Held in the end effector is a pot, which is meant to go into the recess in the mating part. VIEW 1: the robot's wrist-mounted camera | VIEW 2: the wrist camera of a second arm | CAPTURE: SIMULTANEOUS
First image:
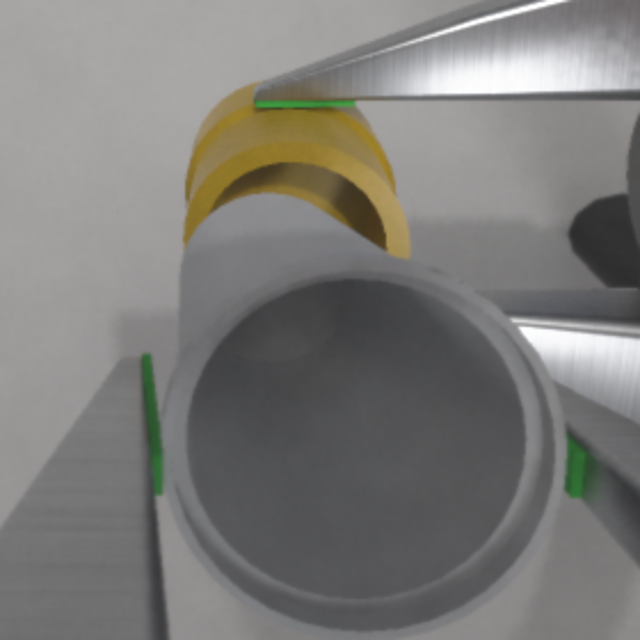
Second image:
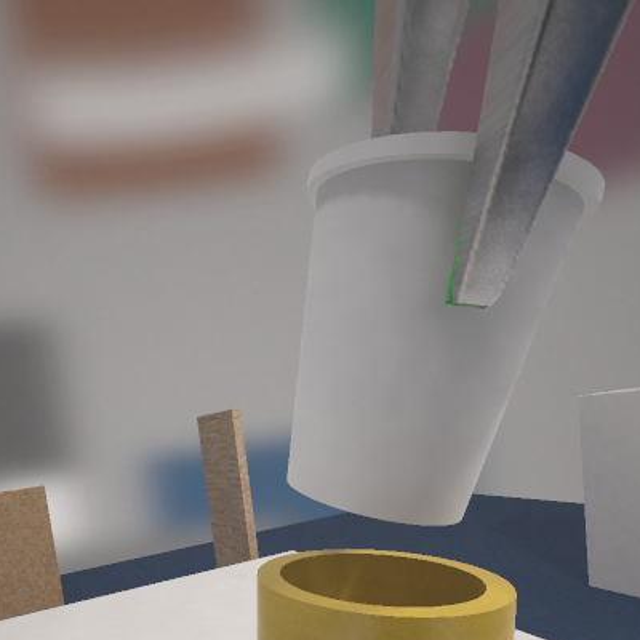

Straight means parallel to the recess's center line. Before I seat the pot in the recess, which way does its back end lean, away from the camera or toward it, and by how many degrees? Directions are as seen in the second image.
Toward the camera, by 7 degrees.
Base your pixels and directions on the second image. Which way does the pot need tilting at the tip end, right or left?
Right
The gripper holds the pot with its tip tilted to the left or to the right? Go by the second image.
The tip is tilted to the left.
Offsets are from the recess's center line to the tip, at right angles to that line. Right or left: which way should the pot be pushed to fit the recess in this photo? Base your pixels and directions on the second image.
It should be pushed to the right.
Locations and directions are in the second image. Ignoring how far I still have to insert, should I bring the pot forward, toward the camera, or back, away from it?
I should bring it forward.
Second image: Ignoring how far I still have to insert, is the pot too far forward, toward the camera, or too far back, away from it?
It's too far back.
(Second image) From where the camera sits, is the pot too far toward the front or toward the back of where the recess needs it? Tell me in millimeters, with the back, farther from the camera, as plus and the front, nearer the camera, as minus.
+4.0 mm
